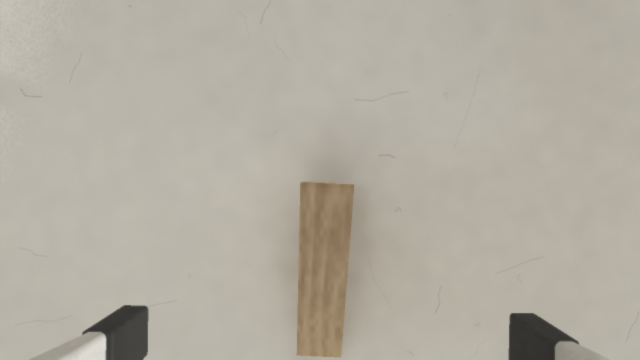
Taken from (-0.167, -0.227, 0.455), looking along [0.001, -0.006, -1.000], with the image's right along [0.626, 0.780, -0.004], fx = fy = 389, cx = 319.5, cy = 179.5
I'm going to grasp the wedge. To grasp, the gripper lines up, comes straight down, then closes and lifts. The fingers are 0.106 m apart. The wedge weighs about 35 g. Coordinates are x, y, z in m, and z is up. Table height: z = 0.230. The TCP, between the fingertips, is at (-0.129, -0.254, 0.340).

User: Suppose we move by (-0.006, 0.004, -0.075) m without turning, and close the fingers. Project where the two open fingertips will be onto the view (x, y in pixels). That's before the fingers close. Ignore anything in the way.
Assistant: (215, 255) and (432, 259)

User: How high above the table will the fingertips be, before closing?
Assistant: 0.035 m

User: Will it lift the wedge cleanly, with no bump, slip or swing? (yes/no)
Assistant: no
